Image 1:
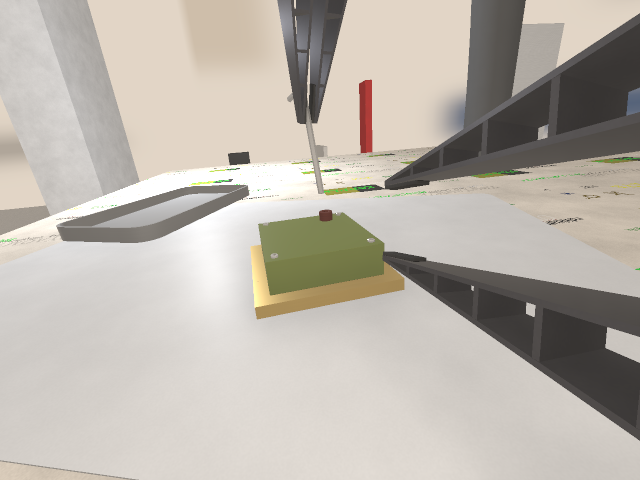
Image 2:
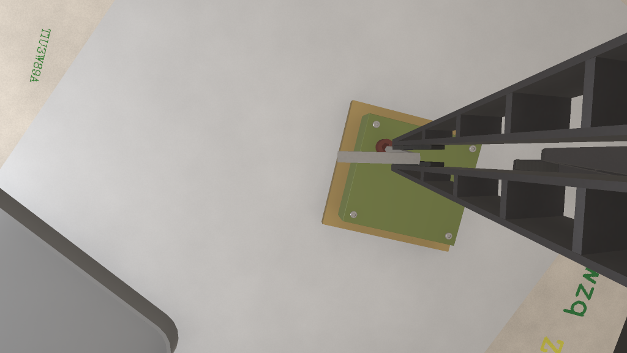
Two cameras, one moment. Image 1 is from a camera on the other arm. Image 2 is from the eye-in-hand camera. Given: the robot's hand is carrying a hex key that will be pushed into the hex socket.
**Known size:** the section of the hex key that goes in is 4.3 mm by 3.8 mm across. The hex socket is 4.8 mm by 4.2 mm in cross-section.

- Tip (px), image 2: [388, 149]

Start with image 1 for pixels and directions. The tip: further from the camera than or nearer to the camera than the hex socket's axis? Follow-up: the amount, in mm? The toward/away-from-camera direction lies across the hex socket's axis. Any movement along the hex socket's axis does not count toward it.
Further, 2 mm
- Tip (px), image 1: [321, 193]

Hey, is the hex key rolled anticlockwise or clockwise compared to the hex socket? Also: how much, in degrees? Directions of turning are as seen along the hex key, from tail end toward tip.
Unclear from this view: probably between 4° anticlockwise and 36° anticlockwise. I'd look again from closer, or from another side.
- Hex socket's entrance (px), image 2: [386, 147]
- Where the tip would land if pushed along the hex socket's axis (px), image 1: [322, 210]

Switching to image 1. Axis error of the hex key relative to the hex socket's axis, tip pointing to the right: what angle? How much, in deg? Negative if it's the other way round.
6

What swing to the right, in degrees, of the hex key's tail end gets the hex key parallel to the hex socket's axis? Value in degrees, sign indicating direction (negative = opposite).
6
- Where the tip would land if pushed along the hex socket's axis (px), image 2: [382, 149]
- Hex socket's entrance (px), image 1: [325, 211]

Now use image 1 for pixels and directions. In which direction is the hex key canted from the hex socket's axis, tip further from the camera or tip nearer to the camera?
Nearer

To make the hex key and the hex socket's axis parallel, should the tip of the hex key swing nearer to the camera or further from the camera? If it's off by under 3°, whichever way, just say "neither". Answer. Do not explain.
Further
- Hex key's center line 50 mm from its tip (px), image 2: [402, 154]
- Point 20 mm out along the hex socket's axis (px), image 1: [323, 183]
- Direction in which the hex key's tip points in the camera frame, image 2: [0.11, -0.13, 0.99]
